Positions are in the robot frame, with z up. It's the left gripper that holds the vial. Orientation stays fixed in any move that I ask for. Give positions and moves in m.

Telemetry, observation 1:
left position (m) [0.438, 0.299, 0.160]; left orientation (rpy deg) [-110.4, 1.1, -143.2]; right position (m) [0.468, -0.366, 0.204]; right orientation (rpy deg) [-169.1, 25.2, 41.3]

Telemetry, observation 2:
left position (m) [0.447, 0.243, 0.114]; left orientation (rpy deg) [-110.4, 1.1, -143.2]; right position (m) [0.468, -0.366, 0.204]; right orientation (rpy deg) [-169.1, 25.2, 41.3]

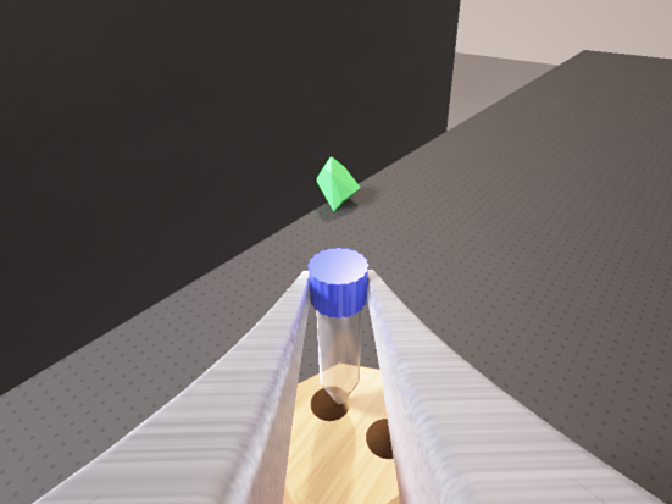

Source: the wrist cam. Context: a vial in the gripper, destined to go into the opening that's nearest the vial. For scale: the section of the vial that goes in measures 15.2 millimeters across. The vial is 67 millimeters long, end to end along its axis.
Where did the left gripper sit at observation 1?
[0.438, 0.299, 0.160]

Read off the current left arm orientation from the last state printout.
[-110.4, 1.1, -143.2]

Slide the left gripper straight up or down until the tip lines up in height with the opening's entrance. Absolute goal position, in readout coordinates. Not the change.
[0.447, 0.243, 0.112]
